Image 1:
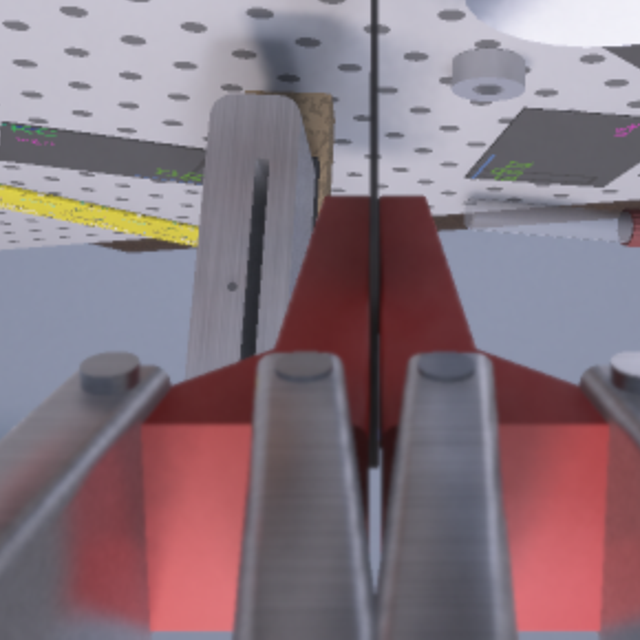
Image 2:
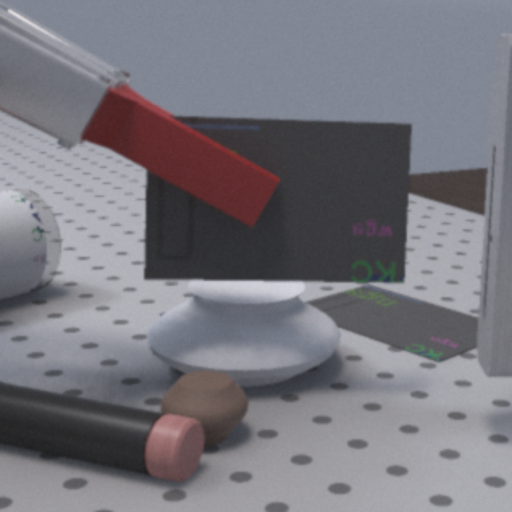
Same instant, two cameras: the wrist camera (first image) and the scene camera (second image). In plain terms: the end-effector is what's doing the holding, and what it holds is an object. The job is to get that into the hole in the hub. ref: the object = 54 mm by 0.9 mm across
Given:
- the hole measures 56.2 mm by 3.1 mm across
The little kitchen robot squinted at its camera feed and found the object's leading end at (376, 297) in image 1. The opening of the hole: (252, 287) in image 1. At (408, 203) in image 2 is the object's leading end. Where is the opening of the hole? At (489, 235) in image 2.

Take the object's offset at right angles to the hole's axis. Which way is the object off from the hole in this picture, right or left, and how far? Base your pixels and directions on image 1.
Right, 26 mm
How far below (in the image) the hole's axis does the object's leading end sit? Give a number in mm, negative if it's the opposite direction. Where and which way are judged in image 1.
5
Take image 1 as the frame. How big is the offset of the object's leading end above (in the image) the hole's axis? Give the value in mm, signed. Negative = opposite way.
-5
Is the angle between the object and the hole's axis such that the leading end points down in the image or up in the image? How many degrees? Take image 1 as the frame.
0 degrees
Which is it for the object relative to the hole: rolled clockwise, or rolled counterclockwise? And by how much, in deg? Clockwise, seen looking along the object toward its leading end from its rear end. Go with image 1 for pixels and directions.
counterclockwise, 2 degrees
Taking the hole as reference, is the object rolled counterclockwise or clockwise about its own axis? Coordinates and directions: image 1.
counterclockwise
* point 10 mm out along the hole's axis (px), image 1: (246, 280)
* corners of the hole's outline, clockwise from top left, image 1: (255, 158), (270, 158), (249, 428), (234, 427)
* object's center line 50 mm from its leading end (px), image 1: (375, 251)
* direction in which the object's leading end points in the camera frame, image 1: [0.00, 0.31, 0.95]
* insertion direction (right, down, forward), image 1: [0.00, 0.31, 0.95]
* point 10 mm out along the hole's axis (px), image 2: (457, 234)
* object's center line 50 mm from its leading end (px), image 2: (257, 200)
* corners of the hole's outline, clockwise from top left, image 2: (493, 145), (495, 146), (484, 323), (482, 320)
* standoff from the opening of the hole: 22 mm
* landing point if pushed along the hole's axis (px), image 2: (473, 205)
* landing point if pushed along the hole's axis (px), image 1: (376, 311)
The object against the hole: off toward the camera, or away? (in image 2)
away
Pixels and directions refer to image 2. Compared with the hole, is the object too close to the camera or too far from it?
Too far
